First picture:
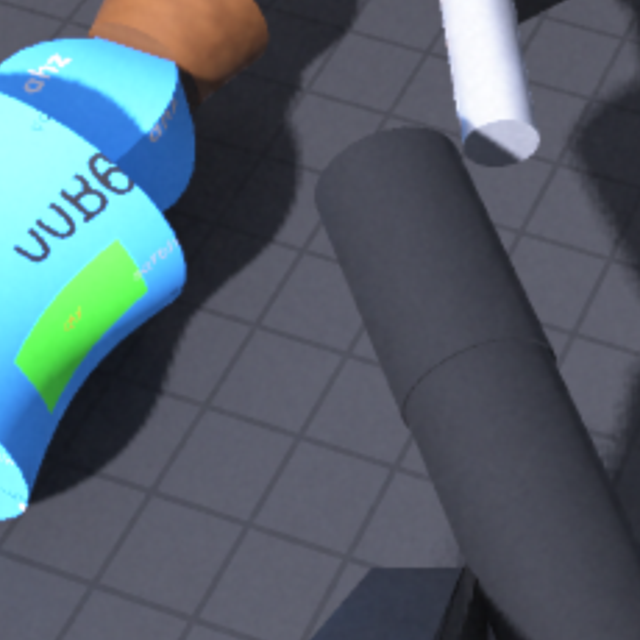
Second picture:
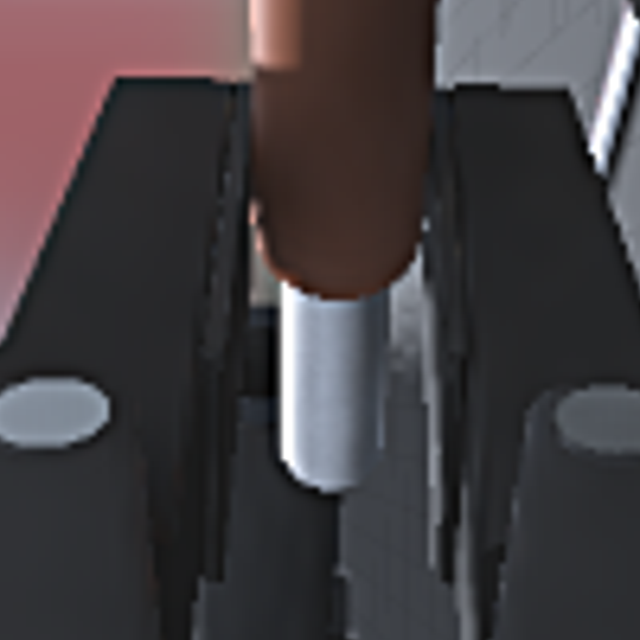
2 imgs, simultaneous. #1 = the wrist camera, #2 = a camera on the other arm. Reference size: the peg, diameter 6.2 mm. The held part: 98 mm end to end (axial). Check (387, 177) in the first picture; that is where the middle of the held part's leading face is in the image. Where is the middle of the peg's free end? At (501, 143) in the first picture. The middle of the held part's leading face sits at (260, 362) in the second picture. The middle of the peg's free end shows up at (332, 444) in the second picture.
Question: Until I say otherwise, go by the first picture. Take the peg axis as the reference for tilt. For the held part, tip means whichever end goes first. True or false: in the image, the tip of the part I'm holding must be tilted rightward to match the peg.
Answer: True

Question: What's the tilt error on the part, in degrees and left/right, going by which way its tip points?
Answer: 13.0° left

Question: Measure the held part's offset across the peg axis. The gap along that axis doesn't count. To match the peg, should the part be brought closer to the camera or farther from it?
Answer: Farther

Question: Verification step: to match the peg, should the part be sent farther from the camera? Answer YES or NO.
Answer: YES

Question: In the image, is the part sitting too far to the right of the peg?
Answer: No

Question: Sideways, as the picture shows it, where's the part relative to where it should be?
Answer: Too far left

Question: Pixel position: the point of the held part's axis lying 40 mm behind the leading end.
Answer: (582, 620)

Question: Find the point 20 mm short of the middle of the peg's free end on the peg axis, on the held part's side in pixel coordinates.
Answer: (536, 350)

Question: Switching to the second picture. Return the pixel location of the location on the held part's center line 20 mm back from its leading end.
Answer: (255, 564)

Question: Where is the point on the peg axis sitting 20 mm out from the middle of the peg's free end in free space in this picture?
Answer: (328, 593)

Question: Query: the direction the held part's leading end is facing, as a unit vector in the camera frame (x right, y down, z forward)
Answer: [0.08, -0.83, -0.55]

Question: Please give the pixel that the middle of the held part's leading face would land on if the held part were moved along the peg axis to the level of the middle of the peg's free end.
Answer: (260, 320)

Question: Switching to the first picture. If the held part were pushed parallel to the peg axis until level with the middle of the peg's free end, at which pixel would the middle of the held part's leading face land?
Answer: (380, 125)

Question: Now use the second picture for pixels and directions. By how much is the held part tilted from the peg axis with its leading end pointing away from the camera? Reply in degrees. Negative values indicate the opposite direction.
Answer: 13.1
